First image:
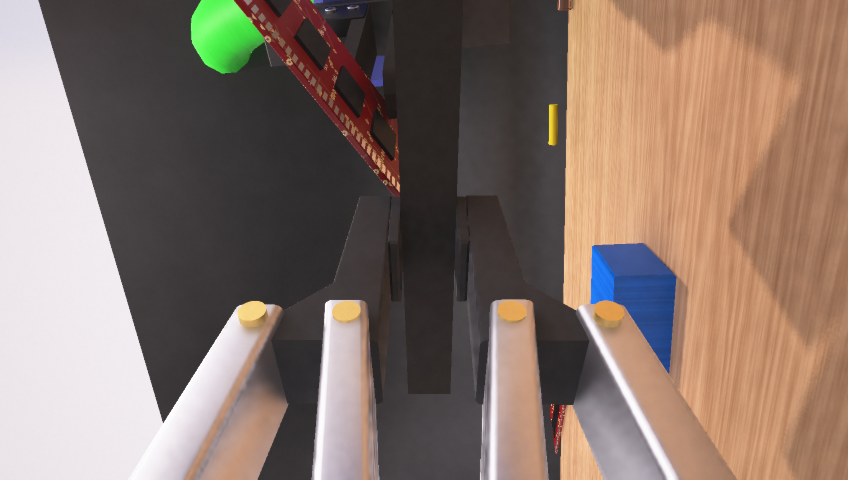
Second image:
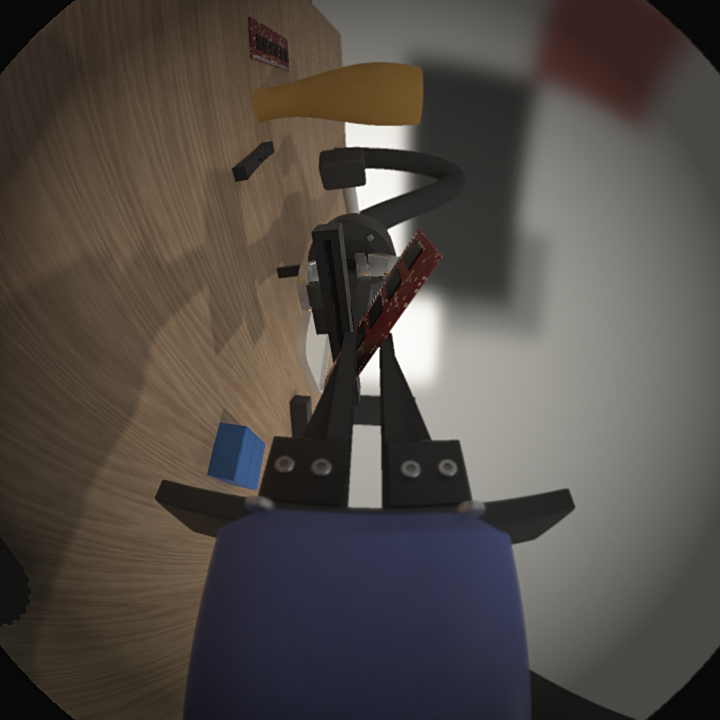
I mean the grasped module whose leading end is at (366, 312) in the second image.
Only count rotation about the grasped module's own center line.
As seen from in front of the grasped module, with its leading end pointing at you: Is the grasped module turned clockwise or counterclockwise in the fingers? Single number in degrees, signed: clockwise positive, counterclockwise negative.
-28
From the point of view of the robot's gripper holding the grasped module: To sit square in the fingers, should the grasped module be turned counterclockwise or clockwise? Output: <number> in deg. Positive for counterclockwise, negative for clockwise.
+28
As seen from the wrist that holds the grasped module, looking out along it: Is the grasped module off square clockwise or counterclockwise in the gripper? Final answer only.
clockwise
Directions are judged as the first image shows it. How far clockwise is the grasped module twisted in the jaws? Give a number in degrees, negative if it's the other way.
-28
